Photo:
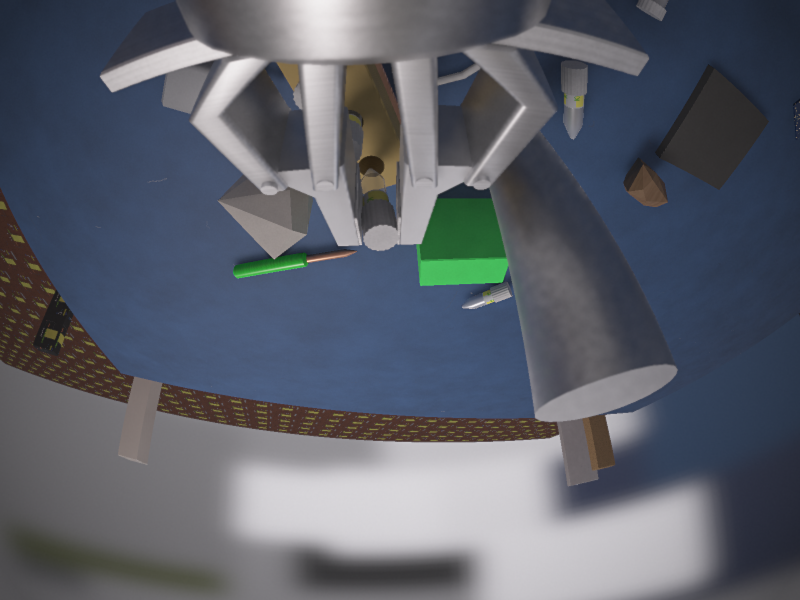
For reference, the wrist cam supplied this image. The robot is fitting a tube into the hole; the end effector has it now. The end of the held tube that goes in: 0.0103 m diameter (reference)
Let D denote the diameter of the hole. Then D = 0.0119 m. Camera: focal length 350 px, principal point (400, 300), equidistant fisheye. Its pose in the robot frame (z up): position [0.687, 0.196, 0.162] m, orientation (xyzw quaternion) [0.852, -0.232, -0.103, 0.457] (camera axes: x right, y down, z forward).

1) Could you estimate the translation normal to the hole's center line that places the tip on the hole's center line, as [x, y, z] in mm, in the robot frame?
[-0.2, -0.8, 0.0]

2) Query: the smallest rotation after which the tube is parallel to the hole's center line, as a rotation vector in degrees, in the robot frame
[-3, -6, 0]

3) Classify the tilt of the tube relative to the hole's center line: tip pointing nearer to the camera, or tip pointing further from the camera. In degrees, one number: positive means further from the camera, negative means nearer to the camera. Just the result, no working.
+1

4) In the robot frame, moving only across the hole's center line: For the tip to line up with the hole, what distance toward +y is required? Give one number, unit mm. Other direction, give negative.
-0.8

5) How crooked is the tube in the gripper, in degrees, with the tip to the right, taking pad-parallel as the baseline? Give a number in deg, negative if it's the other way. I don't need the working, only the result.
-7

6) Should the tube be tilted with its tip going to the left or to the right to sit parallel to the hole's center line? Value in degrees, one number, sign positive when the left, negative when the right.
-7

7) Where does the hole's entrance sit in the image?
(371, 166)

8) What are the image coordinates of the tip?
(370, 170)

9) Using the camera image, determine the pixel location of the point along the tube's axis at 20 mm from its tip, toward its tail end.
(375, 198)

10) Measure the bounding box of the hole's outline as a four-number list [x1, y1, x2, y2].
[358, 155, 384, 177]

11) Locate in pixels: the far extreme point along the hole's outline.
(370, 177)

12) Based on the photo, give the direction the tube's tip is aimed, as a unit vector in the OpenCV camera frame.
[-0.15, -0.81, 0.56]

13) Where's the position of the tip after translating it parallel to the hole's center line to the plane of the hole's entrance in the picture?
(370, 165)
